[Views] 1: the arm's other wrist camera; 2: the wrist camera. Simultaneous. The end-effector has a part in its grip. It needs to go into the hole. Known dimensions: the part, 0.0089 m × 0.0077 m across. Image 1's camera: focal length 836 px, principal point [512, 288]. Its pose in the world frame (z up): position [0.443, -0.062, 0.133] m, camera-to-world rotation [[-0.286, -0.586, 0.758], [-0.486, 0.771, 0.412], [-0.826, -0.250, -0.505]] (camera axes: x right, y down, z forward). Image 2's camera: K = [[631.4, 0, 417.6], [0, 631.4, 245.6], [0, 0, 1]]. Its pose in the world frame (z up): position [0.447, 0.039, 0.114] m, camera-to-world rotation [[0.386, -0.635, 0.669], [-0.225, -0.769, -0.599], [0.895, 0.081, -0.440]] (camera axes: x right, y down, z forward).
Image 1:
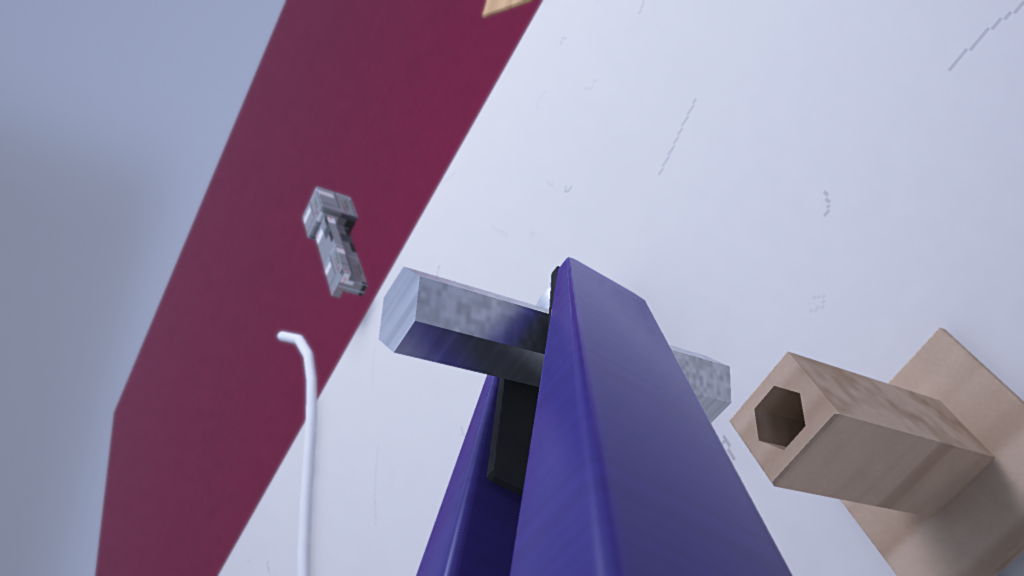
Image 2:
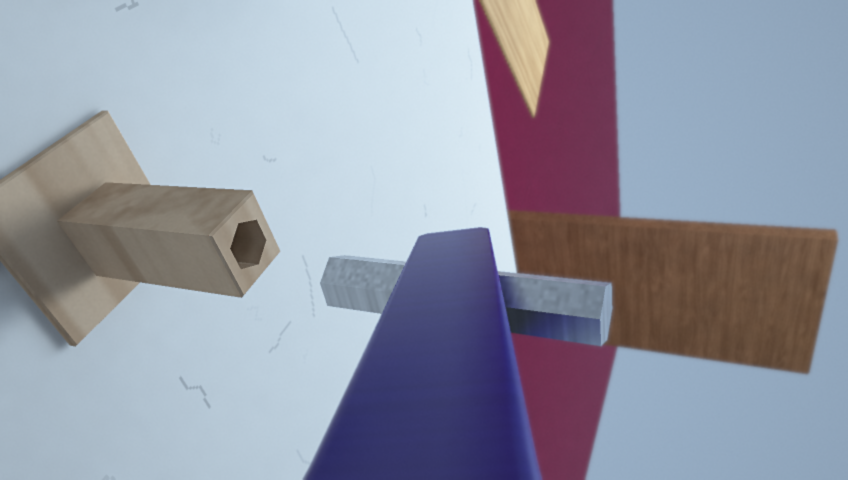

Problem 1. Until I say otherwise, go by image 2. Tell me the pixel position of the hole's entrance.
[248, 244]
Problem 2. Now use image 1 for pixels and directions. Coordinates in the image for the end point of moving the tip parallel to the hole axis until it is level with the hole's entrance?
[805, 416]
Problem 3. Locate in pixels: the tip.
[706, 390]
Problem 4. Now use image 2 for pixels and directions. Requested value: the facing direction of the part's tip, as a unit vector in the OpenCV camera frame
[-0.89, -0.08, 0.44]
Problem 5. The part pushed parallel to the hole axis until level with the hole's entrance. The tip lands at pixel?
[245, 268]
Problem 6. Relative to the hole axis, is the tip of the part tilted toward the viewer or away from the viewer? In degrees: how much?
0°
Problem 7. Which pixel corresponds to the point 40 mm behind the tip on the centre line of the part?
[591, 312]
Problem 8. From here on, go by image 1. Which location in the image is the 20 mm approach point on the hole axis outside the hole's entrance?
[672, 389]
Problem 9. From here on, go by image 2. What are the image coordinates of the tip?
[336, 280]
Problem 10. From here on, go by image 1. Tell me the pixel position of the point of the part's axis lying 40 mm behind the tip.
[416, 313]
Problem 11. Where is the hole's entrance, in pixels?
[779, 417]
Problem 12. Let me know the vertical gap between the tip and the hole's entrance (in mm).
18.5 mm
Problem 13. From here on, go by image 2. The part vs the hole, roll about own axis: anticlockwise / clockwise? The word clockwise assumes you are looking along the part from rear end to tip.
Clockwise
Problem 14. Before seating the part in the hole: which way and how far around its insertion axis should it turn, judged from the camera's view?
counterclockwise 6°
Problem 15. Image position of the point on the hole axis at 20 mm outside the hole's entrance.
[347, 254]
